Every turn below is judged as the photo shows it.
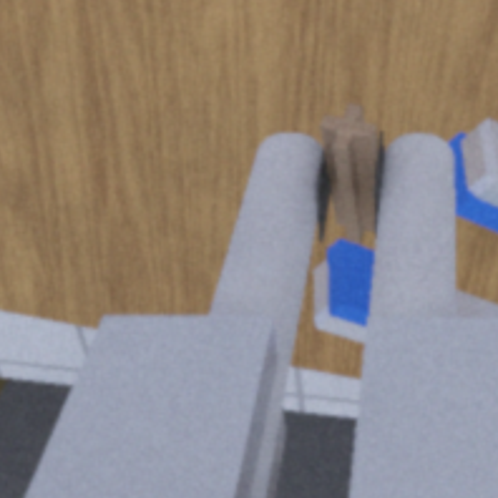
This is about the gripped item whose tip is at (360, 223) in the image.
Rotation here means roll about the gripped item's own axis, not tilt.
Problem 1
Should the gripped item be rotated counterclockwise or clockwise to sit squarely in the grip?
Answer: counterclockwise

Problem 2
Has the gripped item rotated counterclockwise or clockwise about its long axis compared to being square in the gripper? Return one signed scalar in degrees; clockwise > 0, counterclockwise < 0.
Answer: 13.5
